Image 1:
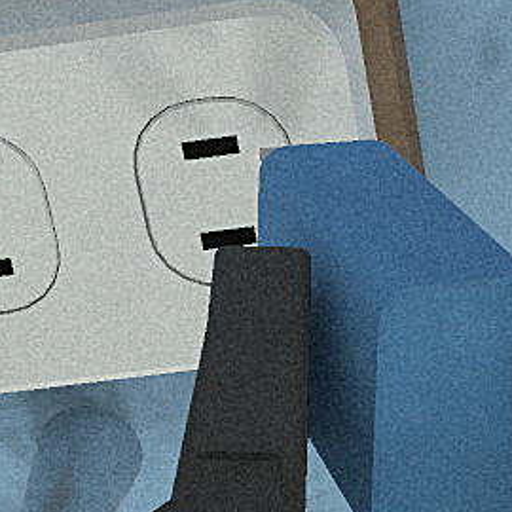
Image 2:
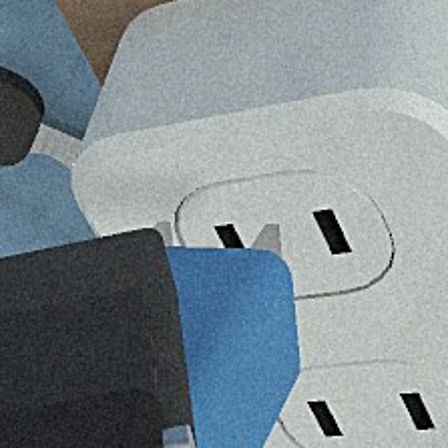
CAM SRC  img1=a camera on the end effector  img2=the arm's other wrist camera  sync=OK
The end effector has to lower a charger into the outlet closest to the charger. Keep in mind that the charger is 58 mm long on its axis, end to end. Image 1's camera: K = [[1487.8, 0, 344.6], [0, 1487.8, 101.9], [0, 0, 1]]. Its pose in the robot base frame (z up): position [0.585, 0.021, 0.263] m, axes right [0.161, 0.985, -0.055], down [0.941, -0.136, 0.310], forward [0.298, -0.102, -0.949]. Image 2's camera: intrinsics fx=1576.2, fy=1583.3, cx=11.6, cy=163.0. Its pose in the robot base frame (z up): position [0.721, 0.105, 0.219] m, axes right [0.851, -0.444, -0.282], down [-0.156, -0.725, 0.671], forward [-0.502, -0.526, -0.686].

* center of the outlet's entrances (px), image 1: (219, 193)
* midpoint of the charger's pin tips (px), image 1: (283, 200)
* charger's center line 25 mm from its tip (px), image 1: (346, 279)
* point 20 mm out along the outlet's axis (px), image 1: (196, 256)
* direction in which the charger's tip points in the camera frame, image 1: [-0.31, -0.27, 0.91]
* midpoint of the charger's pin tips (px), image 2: (221, 246)
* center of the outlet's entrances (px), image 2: (282, 239)
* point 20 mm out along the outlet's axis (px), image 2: (253, 364)
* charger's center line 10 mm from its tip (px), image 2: (195, 284)
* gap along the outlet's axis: 10.6 mm
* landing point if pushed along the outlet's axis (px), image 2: (238, 183)
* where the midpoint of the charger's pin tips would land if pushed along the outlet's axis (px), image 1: (290, 170)
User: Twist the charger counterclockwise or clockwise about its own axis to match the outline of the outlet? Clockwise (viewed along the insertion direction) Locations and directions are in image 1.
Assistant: counterclockwise
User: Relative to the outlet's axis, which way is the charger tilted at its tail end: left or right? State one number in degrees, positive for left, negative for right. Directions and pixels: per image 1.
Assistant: -20
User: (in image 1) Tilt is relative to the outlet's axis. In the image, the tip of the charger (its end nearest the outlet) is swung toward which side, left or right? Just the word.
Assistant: left
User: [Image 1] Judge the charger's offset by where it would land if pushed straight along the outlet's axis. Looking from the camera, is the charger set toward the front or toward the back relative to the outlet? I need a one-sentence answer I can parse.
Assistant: It is set toward the front.
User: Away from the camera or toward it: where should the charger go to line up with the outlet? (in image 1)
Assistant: Away from it
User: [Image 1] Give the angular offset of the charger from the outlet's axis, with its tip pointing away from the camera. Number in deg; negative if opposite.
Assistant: 8
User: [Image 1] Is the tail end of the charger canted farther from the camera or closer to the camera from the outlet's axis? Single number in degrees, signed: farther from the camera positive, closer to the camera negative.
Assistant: -8
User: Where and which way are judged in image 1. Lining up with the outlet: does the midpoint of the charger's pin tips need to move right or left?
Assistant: left
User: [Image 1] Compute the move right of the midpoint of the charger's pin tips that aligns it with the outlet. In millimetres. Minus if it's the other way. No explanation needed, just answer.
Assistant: -7.9
